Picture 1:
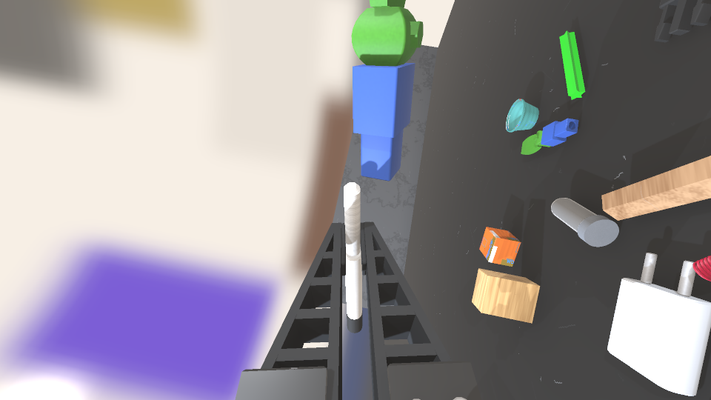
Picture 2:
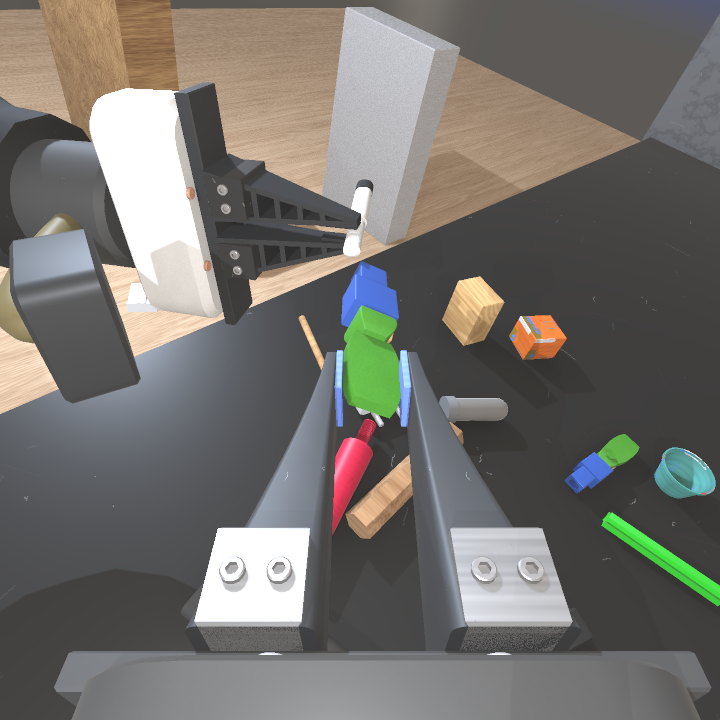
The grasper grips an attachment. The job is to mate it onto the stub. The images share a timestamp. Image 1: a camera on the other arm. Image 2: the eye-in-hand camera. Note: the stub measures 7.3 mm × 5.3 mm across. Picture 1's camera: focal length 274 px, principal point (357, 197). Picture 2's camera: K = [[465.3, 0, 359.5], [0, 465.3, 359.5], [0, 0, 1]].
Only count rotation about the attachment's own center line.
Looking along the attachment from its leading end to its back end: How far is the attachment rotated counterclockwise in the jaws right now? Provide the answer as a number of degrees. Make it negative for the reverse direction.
+25.8
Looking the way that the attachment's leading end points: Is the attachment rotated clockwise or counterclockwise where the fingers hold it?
clockwise
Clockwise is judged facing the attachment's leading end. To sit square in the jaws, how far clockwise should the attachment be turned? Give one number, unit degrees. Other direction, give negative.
+25.8
